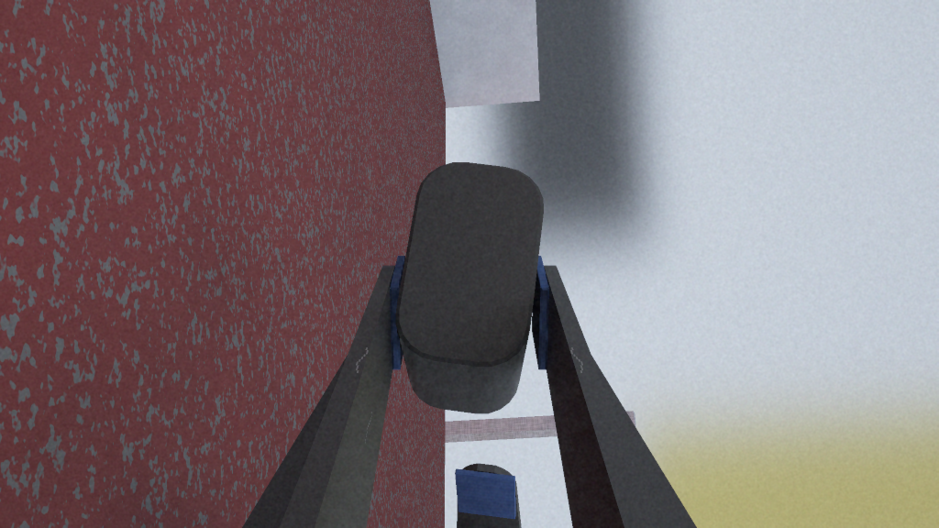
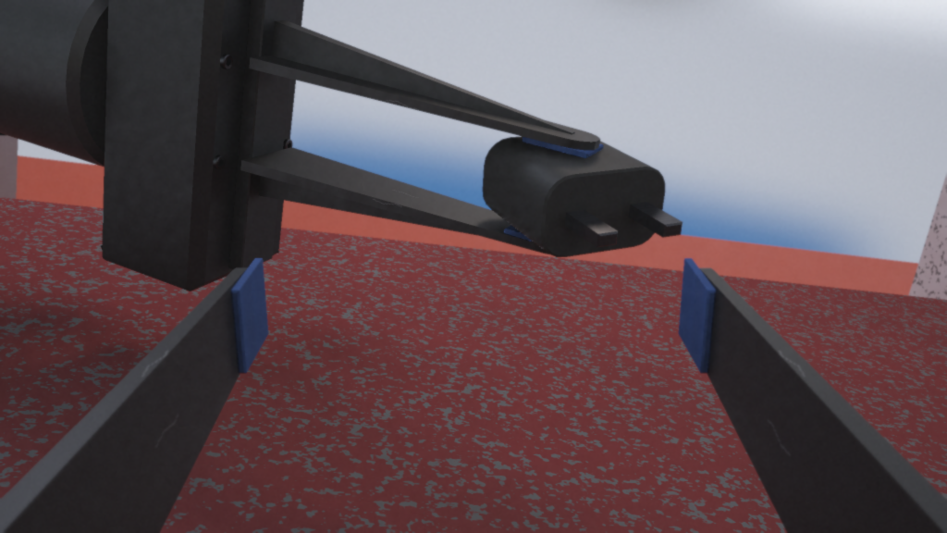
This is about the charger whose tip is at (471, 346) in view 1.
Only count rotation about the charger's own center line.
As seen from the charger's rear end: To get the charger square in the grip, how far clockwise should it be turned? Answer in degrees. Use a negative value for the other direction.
-8
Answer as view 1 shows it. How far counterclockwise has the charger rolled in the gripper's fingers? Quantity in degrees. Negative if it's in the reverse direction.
-8
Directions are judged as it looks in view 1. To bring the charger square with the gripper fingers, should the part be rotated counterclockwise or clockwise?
counterclockwise
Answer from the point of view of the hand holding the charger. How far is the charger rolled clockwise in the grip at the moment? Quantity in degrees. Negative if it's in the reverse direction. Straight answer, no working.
8
